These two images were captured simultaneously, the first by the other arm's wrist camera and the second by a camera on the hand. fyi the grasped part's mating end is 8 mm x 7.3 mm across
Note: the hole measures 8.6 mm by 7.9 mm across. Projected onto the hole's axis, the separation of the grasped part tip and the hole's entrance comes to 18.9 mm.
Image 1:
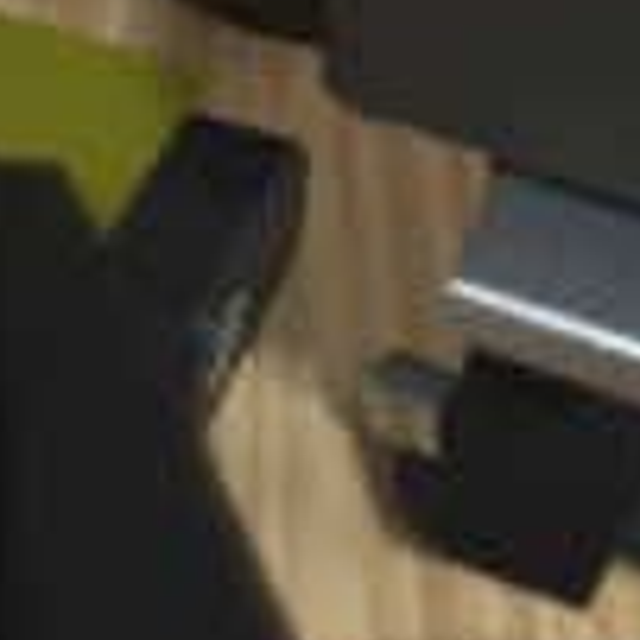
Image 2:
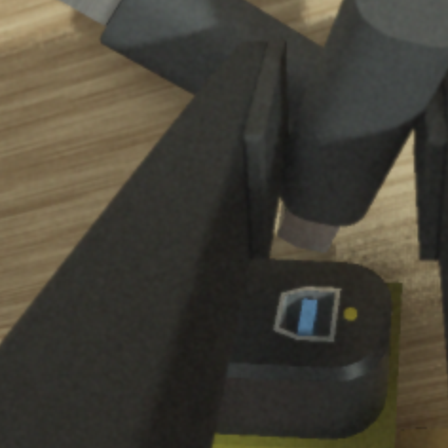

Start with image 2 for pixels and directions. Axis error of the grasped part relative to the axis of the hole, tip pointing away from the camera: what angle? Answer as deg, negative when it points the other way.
15
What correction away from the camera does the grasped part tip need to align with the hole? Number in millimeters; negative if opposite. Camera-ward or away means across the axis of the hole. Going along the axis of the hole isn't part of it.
0
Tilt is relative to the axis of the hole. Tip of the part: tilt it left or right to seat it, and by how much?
Right by 15°
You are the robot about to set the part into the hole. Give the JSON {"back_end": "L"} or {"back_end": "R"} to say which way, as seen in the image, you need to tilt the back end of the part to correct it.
{"back_end": "L"}
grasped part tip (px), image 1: (379, 384)
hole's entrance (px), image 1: (228, 336)
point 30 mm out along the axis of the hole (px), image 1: (471, 412)
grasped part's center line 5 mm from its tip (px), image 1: (414, 398)
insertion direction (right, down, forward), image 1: [-0.92, -0.26, 0.31]
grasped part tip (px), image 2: (303, 224)
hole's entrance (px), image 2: (307, 312)
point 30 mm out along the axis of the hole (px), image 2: (302, 165)
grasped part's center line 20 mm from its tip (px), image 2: (341, 143)
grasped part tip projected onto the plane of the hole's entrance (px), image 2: (307, 312)
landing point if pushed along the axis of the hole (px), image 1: (228, 337)
